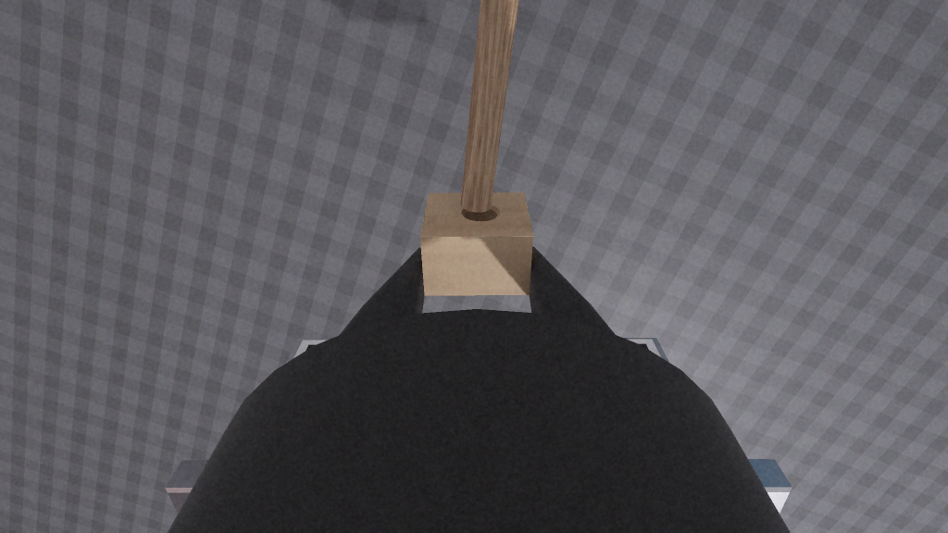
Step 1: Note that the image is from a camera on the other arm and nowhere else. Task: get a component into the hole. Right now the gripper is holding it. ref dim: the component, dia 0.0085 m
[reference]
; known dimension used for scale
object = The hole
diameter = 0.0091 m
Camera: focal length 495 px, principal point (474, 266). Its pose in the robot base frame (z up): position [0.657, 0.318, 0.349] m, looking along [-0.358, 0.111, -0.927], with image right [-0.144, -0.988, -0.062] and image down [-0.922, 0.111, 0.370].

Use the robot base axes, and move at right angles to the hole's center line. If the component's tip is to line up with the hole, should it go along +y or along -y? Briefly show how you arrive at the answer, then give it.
Move right ≈ 1.5 mm, along [-0.14, -0.99, -0.06]
Move farther from the camera ≈ -1.0 mm, along [0.20, 0.03, -0.98]
y: 1.5 × -0.99 + -1.0 × 0.03 = -1.5 mm
So: -y

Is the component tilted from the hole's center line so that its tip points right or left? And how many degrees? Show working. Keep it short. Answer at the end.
Tip at (475, 209)
30 mm back along its center line: (488, 100)
If it were straight, that would be at (474, 98)
The difference has a component of 13.3 px right
At about 4.08 px/mm, that's 13.3 / 4.08 = 3.3 mm
Its tail end leans asin(3.3 / 30) = 6° that way, so its tip points left
So: Left, 6°

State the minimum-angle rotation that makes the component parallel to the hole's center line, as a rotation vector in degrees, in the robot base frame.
[-1, 1, 6]

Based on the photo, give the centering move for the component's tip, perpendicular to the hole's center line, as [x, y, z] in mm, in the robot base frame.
[-0.4, -1.5, 0.9]

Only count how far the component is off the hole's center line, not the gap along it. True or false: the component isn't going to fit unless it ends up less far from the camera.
True

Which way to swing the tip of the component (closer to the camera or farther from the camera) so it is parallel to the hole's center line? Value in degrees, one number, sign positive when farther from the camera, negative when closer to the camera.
-1

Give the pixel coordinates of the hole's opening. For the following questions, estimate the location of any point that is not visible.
(480, 212)

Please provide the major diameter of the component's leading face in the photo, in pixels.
22 px

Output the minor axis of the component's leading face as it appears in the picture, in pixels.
10 px

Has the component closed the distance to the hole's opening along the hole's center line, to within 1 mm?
Yes

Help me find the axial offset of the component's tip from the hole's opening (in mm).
0.5 mm

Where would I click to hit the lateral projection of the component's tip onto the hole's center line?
(480, 210)

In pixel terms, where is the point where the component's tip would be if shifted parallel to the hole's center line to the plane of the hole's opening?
(475, 210)
